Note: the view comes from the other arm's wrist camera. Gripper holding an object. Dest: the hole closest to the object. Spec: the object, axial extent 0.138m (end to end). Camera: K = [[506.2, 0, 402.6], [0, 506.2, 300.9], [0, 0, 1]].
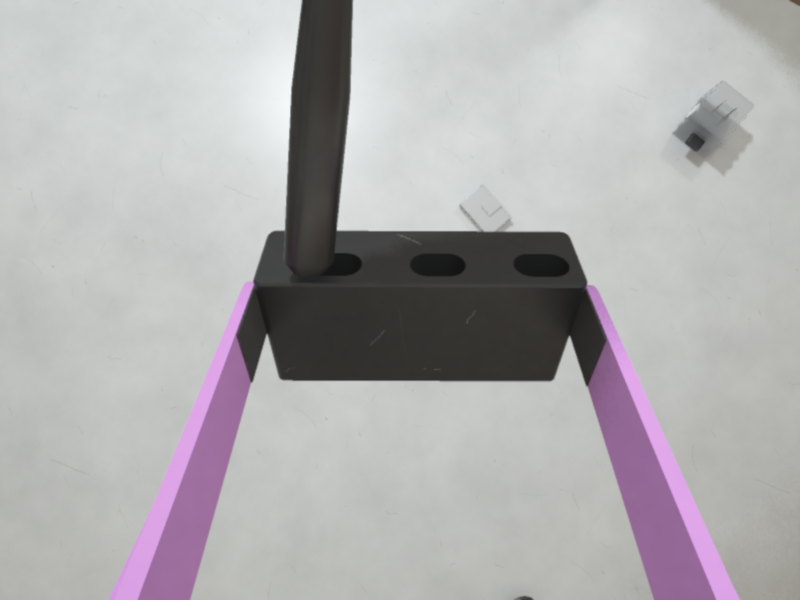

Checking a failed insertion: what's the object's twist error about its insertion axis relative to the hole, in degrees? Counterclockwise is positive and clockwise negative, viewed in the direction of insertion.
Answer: 19.1°
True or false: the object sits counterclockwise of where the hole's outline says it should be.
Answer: True.
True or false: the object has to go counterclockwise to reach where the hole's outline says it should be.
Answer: False.
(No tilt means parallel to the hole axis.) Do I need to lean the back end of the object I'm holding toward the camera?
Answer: Yes.
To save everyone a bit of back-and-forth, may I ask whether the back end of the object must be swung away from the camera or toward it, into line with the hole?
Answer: Toward
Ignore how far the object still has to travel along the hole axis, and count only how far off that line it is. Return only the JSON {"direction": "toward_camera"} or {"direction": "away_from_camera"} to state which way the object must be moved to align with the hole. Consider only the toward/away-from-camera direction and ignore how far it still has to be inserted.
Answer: {"direction": "away_from_camera"}
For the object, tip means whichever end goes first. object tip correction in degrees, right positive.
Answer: 11.3
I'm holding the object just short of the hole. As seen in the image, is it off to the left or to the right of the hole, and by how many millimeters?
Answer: To the left, 7.8 mm
